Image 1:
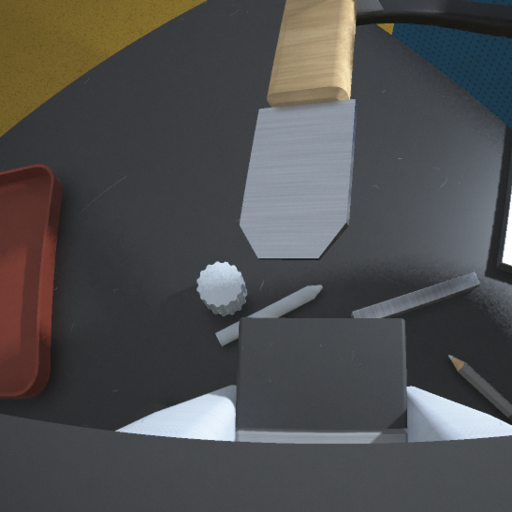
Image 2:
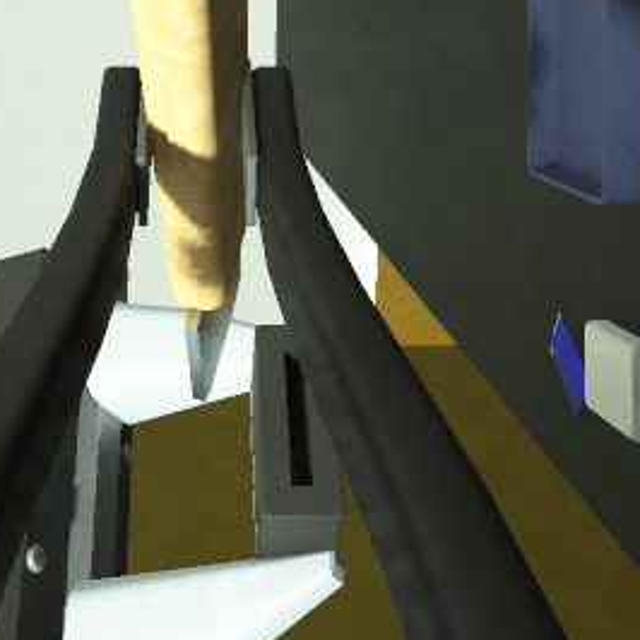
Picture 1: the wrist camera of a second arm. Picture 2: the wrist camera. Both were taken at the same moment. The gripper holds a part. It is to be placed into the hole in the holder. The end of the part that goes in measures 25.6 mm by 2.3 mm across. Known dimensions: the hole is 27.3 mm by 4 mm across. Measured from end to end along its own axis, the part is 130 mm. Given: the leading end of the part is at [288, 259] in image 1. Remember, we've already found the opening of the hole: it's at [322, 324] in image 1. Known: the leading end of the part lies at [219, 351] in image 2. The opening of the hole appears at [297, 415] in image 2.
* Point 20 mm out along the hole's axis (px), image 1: [322, 247]
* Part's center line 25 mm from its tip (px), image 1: [300, 158]
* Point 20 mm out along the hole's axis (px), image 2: [304, 367]
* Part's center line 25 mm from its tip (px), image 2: [215, 294]
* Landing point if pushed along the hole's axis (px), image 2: [218, 378]
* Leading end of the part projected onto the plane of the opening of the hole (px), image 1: [286, 310]
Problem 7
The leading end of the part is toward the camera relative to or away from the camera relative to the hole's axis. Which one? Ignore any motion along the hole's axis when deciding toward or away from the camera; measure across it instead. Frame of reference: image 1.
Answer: Toward
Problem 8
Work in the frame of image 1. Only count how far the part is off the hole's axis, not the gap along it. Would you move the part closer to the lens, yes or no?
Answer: No
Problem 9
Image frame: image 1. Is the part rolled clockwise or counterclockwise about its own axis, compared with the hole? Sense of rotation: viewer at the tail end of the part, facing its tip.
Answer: Clockwise
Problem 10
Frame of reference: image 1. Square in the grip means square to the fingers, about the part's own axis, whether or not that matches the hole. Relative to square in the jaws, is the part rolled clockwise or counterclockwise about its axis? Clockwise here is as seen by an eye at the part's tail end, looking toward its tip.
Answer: Clockwise
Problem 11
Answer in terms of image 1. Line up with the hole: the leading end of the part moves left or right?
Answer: Right
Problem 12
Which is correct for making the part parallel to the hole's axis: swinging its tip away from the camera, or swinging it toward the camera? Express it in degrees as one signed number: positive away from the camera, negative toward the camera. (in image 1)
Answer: -3
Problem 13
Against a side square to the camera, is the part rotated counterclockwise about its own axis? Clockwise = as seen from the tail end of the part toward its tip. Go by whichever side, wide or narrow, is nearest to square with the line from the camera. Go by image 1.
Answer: No
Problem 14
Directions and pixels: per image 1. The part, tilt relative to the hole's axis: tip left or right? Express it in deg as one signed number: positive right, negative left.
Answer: -5
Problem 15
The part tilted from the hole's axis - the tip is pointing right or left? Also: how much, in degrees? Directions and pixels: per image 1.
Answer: 5° left
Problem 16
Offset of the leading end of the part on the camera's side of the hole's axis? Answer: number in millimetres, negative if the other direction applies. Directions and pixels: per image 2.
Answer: -5.6
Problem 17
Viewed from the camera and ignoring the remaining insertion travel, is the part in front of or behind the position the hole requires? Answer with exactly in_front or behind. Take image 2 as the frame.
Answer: behind
